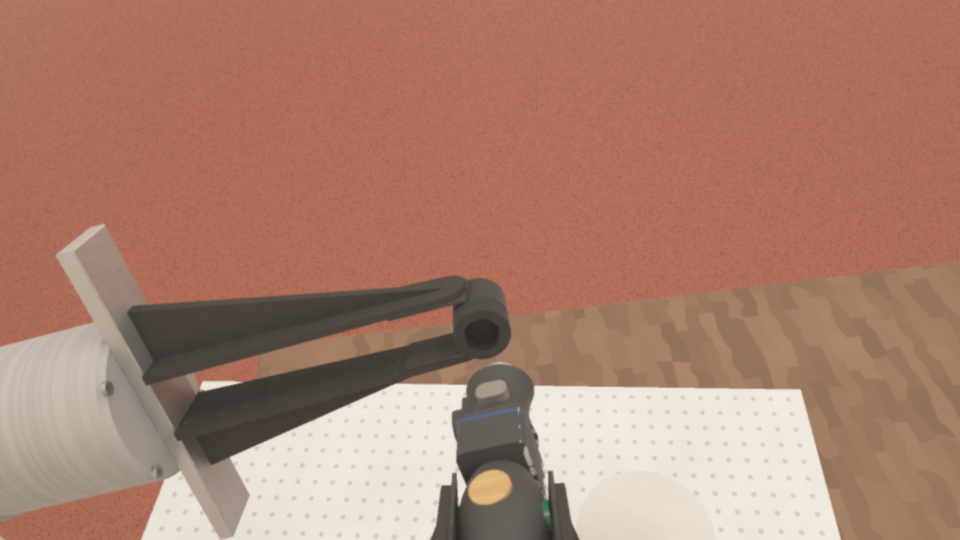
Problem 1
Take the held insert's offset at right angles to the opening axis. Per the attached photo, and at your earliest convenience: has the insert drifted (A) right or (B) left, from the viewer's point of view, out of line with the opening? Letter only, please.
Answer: A

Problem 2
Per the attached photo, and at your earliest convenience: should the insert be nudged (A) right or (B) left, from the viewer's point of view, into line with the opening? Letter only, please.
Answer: B

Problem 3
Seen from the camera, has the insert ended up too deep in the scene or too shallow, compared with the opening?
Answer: Too deep

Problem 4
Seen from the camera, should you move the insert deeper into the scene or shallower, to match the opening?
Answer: Shallower

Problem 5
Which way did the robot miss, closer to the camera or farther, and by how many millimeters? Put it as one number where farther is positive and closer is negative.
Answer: +2 mm

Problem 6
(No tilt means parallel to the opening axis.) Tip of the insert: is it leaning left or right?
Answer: Right.

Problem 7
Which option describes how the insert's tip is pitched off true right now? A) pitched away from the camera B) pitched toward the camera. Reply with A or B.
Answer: B

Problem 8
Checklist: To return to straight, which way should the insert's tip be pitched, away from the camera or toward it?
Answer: The tip should be pitched 6° away from the camera.

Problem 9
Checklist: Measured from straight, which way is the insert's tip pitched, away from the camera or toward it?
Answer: The tip is pitched 6° toward the camera.
